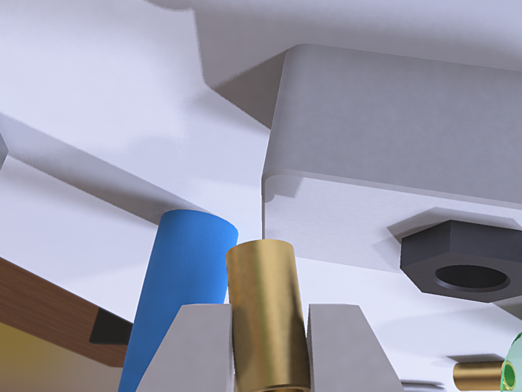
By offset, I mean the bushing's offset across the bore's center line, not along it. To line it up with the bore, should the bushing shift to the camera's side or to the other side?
the other side
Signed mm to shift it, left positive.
-30 mm
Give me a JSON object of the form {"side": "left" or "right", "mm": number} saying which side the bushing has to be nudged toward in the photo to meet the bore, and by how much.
{"side": "right", "mm": 30}
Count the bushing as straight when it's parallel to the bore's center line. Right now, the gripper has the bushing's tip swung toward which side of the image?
Left
